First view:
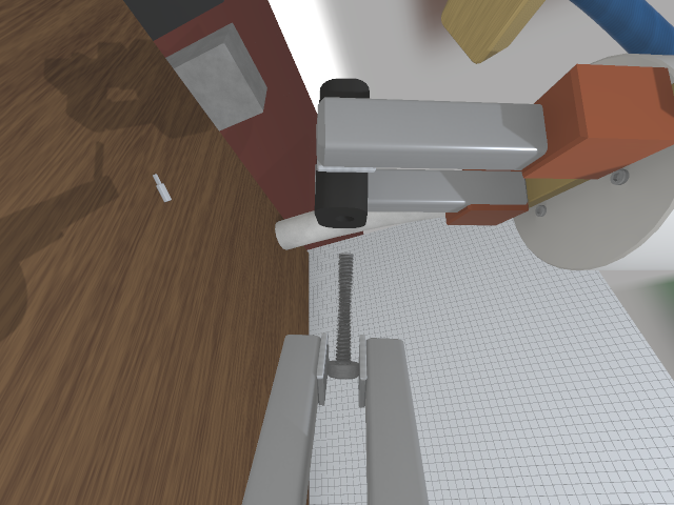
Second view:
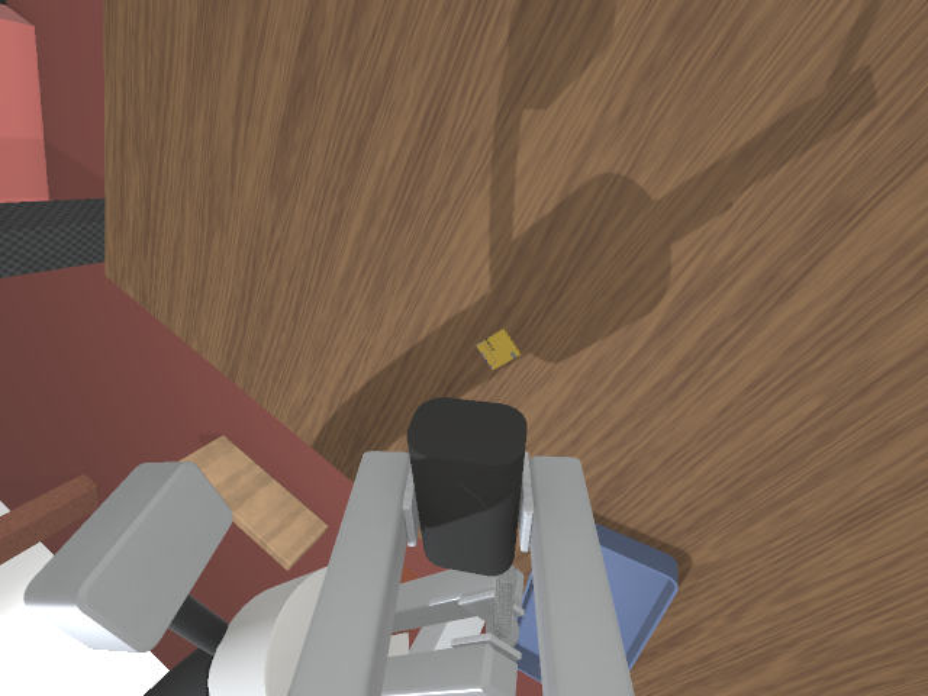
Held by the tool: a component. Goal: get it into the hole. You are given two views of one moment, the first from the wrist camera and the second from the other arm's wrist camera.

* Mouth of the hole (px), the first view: (344, 218)
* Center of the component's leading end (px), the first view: (346, 254)
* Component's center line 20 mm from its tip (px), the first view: (344, 307)
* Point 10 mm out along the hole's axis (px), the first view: (344, 247)
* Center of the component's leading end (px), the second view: (506, 572)
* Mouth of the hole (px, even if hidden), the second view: (468, 544)
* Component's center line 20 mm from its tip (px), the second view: (504, 603)
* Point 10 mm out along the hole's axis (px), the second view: (468, 562)
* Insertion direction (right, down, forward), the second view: [-0.03, -0.79, -0.61]
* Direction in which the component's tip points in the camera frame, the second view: [-0.04, -0.79, -0.61]
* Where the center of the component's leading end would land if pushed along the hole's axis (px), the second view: (508, 553)
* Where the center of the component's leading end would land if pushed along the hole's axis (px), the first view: (346, 227)

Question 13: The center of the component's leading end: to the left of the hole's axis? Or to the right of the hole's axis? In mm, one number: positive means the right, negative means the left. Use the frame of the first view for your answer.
1

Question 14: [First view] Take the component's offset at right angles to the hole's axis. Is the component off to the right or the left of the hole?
It's off to the right.

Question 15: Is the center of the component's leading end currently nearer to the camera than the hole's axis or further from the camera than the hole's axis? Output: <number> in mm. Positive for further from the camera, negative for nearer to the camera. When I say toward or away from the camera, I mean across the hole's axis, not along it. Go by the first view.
11

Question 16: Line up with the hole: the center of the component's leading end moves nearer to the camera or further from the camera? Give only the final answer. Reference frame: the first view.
Nearer

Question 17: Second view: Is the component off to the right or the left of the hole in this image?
The right

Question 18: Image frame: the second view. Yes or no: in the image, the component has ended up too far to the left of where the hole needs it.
No

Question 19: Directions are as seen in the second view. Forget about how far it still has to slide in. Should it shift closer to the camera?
No

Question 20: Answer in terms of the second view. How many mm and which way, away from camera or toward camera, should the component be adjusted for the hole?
2 mm away from the camera.
